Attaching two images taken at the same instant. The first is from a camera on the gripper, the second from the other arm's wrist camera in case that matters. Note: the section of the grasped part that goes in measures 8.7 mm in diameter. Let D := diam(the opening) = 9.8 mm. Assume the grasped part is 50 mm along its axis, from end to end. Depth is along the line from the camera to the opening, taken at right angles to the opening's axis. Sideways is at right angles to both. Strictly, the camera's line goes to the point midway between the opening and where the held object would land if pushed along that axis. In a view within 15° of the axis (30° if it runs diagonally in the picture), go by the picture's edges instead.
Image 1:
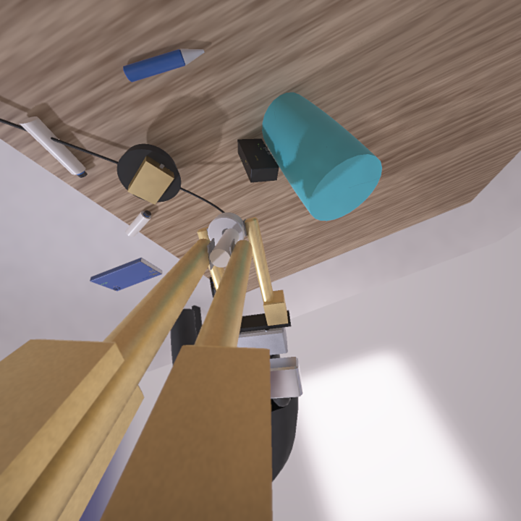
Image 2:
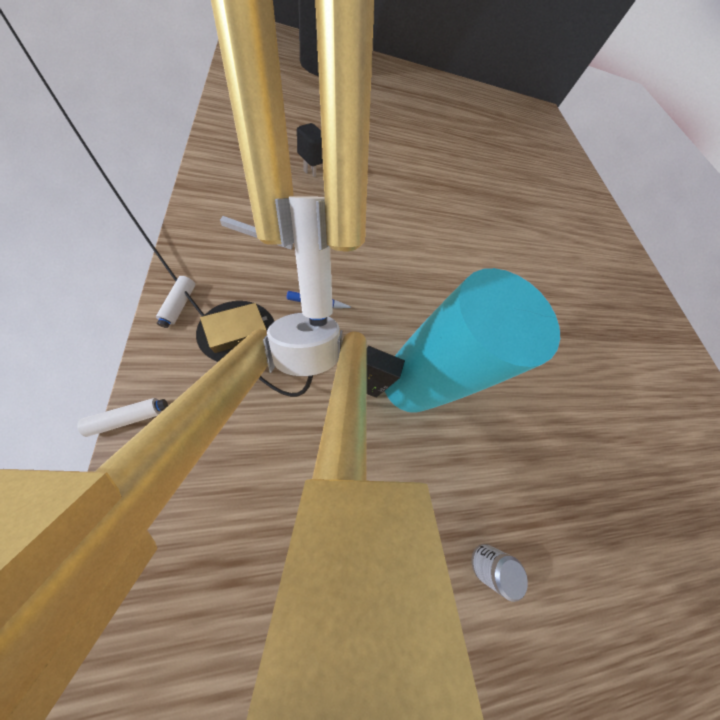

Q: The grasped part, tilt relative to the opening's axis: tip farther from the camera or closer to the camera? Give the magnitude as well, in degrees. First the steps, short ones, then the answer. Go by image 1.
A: Tip at [232, 233]
30 mm back along its center line: [226, 246]
If it were straight, that would be at [226, 246]
The difference has a component of 0.0 px closer to the camera
At about 1.17 px/mm, that's 0.0 / 1.17 = 0.0 mm
Its back end leans asin(0.0 / 30) = 0° that way
Answer: 0°
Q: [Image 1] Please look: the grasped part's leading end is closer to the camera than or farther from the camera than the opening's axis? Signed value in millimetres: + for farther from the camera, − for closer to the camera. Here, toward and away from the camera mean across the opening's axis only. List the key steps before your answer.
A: Image 1: tip at [232, 233], opening at [227, 233]
Image 2: tip at [318, 322], opening at [307, 326]
Let g be the gap along the axis, d the offset away from image 1's camera, and s the offset to the right in image 1
s ≈ 4.3 mm
In image 1 it looks -2.4 mm out along the axis: 0.38 g + 0.92 d - 0.03 s = -2.4
In image 2 it looks 1.3 mm out along the axis: 0.89 g - 0.25 d - 0.39 s = 1.3
Solving: g = 2.4 mm, d = -3.4 mm
Answer: -3.4
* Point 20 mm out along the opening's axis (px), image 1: [222, 241]
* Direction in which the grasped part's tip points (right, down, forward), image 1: [0.03, -0.46, 0.89]
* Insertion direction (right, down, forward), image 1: [0.03, -0.46, 0.89]
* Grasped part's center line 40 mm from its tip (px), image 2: [311, 228]
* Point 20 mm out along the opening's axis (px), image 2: [303, 285]
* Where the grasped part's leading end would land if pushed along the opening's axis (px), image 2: [318, 327]
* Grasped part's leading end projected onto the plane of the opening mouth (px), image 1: [233, 232]
